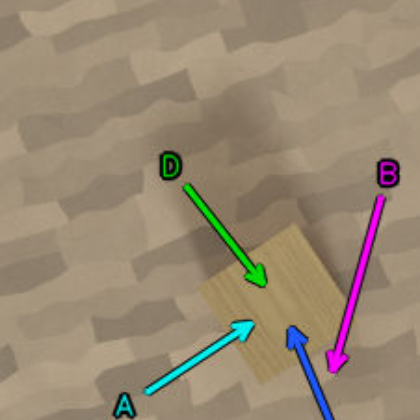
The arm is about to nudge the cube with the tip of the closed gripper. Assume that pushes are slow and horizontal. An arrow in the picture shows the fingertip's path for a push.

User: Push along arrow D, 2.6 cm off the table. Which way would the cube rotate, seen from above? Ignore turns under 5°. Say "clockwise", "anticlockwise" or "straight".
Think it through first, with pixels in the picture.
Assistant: The push goes from (186, 187) to (262, 283).
In the picture, it goes mostly down.
The center of mass is at (280, 303).
The push's line passes through the center of mass.
Pushing down, through the center of mass, slides it with almost no turn.
Answer: straight
